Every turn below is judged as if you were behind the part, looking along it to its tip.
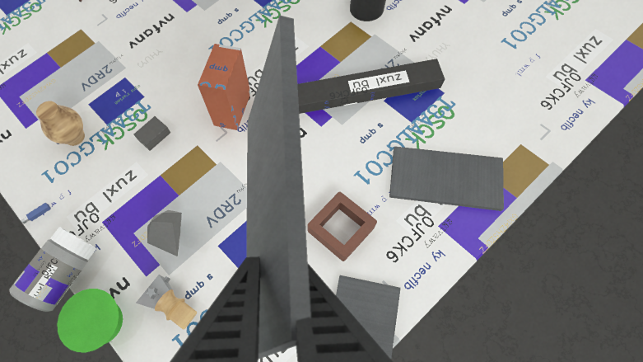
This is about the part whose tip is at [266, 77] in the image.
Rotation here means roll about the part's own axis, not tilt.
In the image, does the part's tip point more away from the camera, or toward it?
Away

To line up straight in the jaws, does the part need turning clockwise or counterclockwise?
Counterclockwise
